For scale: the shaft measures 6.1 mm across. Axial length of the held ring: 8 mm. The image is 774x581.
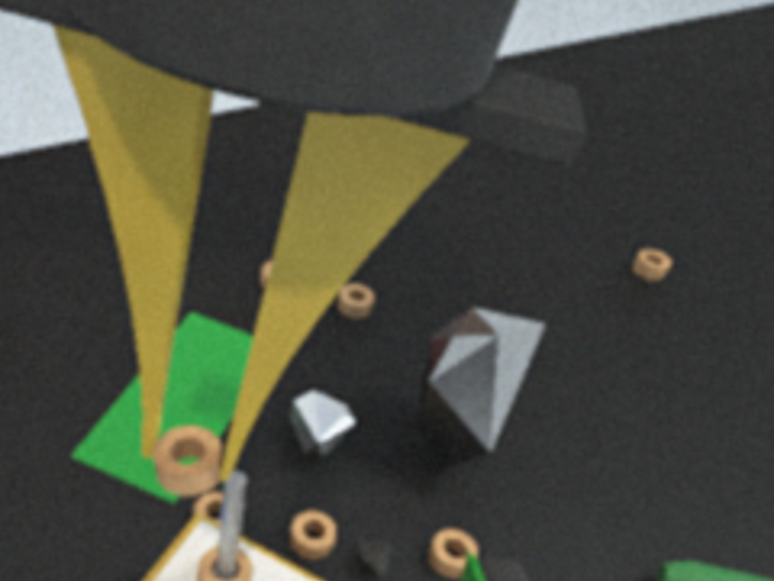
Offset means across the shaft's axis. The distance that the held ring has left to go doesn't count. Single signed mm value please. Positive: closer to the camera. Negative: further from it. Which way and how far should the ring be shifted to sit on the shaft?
-1.9

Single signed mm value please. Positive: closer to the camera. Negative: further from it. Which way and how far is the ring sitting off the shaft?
1.9

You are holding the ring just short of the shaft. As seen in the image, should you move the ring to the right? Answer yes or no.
Yes

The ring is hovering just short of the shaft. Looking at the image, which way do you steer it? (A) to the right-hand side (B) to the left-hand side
A
